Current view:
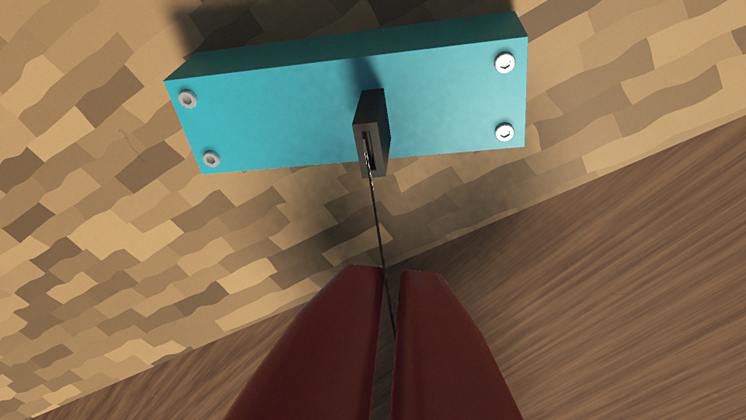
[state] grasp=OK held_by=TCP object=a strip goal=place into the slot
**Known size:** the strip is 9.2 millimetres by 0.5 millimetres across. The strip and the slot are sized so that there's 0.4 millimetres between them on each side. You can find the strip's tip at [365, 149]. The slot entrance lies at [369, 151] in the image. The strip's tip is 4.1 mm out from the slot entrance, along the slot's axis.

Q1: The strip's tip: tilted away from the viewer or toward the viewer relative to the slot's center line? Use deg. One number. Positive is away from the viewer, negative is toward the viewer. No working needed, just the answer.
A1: 4

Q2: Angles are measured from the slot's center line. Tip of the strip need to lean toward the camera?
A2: Yes

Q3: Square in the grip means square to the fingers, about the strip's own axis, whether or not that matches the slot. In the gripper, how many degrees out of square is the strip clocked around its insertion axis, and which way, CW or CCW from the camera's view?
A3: 11° CCW

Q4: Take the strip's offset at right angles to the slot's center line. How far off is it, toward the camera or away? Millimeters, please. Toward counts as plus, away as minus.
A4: +3 mm

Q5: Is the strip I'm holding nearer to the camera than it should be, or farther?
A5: It's nearer than it should be.

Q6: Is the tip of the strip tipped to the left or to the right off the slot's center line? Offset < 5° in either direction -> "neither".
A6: Left

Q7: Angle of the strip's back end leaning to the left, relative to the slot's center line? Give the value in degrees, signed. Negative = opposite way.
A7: -10

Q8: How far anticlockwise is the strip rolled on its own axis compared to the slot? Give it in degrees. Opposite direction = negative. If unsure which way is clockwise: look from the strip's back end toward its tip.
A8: 0

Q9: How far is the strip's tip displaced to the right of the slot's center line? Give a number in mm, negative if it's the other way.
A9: -1

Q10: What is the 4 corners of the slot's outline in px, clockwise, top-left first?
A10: [363, 132], [368, 132], [375, 169], [370, 169]

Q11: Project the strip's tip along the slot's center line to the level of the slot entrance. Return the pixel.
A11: [367, 141]

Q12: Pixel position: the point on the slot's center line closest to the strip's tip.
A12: [367, 160]
